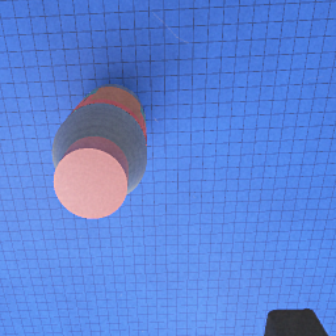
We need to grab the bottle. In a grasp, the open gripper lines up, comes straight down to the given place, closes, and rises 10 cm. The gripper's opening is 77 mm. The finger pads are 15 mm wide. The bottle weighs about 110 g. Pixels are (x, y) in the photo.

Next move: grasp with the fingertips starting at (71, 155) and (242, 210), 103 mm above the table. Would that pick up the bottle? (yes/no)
no
